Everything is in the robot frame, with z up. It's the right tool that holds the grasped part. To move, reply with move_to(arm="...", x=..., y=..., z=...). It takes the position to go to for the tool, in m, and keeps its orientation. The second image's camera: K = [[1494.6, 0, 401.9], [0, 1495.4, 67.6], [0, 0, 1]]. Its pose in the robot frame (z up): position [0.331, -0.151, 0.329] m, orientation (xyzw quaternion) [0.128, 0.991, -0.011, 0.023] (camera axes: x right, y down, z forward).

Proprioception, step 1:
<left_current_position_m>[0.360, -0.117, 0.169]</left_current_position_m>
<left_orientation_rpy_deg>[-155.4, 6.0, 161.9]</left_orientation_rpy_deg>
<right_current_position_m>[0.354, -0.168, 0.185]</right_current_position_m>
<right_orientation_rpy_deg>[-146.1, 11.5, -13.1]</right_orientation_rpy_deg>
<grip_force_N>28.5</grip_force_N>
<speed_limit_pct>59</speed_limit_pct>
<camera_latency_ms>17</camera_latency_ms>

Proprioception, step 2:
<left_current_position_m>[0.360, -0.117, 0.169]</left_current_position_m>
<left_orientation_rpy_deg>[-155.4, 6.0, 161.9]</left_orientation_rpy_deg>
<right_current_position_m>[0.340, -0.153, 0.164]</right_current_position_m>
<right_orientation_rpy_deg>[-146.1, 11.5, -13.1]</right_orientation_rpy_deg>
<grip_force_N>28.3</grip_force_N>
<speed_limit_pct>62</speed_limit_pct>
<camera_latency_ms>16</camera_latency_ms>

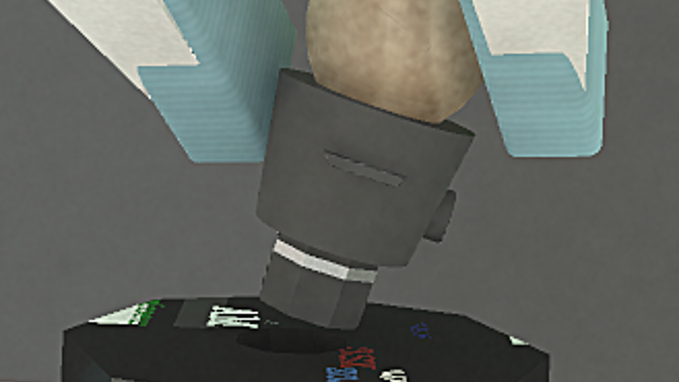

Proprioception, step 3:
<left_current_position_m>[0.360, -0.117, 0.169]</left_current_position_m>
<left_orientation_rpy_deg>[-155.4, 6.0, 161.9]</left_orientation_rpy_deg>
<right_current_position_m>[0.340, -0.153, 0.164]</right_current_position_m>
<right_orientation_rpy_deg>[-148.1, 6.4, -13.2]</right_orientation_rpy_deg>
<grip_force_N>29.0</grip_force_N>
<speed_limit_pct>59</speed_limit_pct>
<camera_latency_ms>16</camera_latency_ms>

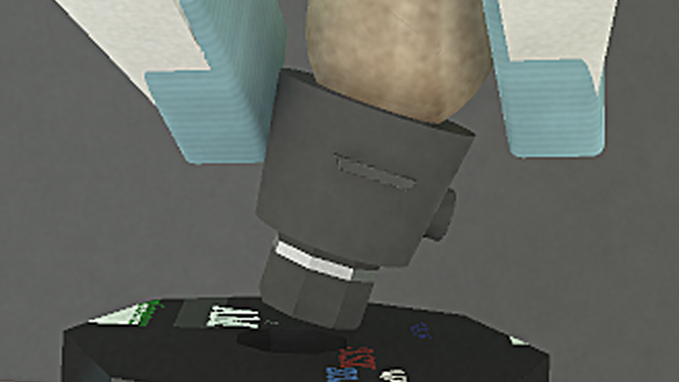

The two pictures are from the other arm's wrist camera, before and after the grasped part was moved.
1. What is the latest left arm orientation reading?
[-155.4, 6.0, 161.9]
